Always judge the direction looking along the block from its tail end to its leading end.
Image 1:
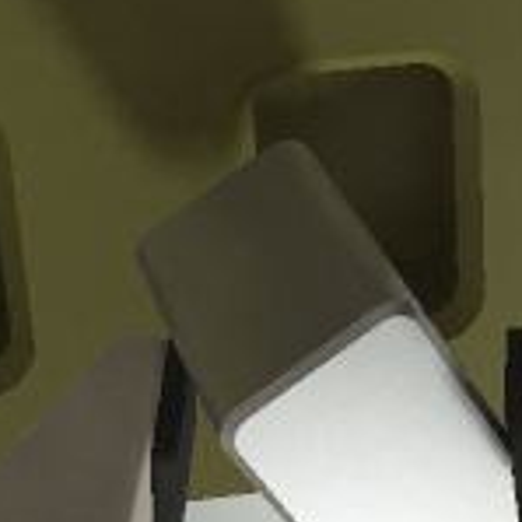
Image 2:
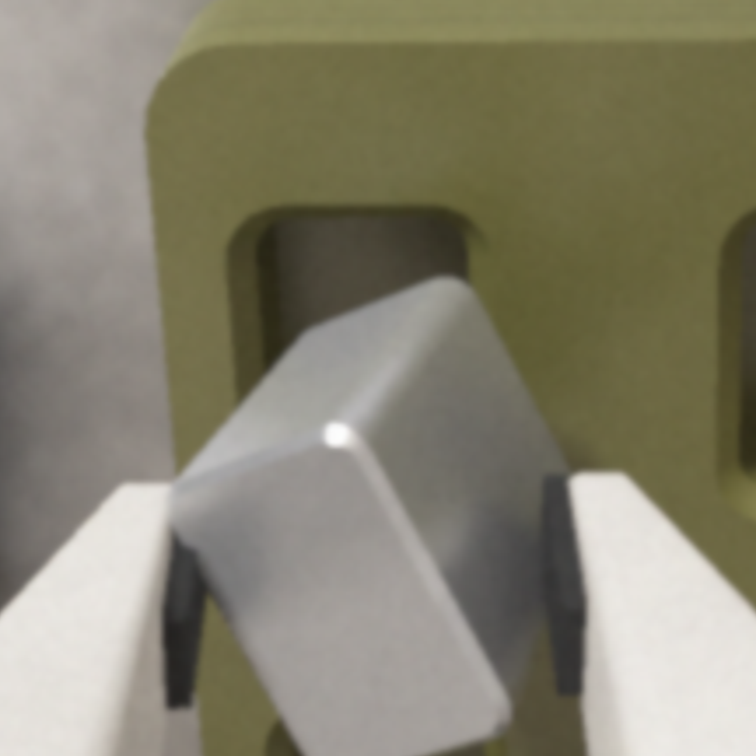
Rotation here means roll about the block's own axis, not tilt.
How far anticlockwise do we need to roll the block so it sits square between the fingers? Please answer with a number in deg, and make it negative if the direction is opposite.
-29.3
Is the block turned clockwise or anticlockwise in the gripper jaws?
Anticlockwise
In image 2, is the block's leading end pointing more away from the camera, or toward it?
Away
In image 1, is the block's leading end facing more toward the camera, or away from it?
Away
